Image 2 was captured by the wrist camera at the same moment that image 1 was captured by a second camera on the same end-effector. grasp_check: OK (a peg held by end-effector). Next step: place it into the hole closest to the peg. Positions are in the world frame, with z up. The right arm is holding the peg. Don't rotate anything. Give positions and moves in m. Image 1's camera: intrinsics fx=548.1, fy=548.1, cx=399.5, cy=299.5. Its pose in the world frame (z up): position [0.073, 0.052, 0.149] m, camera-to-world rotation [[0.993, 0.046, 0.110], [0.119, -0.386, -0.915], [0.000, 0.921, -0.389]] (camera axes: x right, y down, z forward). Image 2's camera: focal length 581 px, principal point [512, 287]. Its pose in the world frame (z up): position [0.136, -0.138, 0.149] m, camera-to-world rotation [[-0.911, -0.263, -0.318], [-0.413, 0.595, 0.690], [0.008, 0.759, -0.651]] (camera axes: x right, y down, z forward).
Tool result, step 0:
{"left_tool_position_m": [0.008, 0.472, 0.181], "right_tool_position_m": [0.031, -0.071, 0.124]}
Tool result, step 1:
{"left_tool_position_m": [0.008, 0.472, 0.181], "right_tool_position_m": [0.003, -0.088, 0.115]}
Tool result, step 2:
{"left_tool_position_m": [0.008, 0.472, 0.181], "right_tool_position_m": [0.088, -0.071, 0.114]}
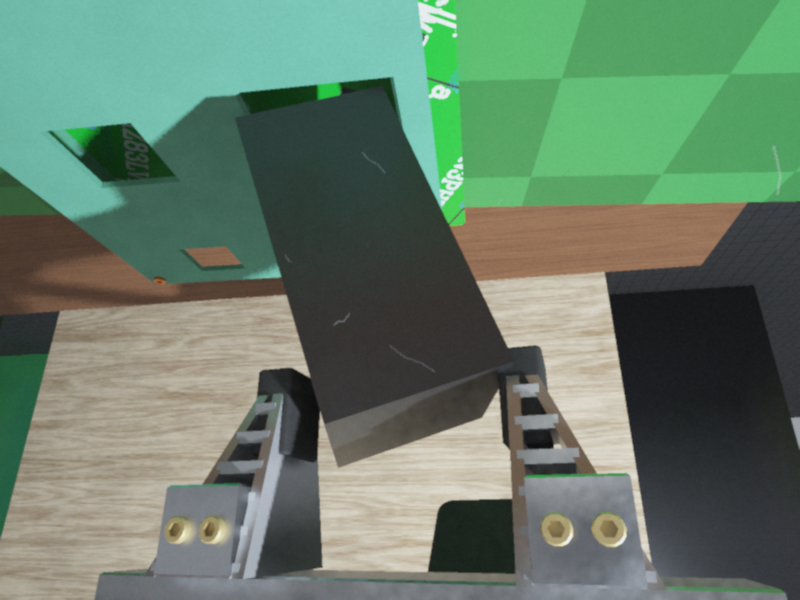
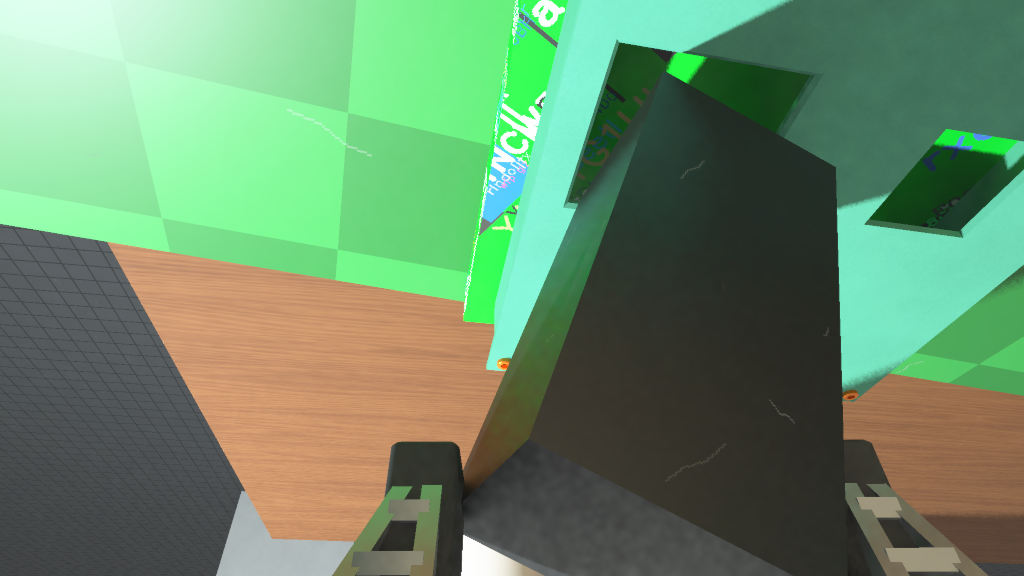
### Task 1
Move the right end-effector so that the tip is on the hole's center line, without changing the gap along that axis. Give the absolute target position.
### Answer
[0.092, -0.074, 0.114]
